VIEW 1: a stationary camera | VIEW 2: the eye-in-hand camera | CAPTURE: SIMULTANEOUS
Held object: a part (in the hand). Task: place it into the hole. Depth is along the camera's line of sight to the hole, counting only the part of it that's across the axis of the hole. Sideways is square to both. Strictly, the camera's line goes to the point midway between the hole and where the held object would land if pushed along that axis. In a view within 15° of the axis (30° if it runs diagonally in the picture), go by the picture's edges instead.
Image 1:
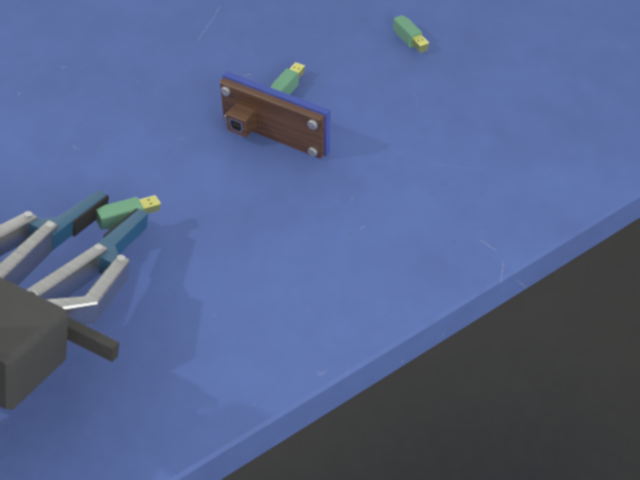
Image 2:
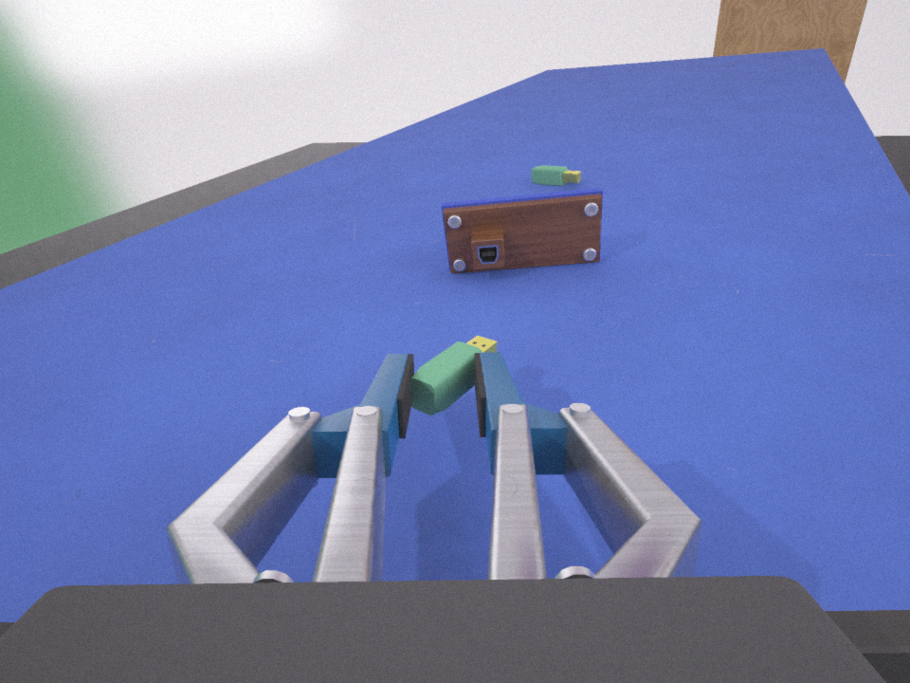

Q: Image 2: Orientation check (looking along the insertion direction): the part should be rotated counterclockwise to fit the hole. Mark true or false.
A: True
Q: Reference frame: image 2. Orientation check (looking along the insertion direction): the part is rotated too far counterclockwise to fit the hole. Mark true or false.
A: False
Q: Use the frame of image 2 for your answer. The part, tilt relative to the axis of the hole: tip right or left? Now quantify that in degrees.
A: Right, 30°
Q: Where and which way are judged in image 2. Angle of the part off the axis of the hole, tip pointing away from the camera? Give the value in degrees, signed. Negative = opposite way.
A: 8
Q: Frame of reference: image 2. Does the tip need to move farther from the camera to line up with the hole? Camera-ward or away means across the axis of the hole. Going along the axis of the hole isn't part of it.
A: Yes
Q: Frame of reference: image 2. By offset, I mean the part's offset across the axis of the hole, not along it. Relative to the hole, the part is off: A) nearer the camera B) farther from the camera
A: A
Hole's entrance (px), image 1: [236, 125]
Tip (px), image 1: [158, 203]
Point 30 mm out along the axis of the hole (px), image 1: [210, 151]
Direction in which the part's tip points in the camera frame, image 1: [0.85, -0.27, 0.46]
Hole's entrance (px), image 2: [488, 254]
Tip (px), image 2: [487, 347]
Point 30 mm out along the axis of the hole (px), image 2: [487, 281]
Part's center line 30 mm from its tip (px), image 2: [438, 384]
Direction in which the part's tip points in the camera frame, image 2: [0.55, -0.37, 0.75]
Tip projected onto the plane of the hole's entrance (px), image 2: [488, 249]
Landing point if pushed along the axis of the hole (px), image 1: [235, 123]
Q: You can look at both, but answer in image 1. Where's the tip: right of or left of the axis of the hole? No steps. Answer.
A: Left
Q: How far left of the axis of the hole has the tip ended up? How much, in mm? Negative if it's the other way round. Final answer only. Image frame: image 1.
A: 1.4
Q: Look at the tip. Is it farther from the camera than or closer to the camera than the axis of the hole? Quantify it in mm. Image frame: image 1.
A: Closer, 2.2 mm
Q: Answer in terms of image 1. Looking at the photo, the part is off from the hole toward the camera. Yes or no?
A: Yes
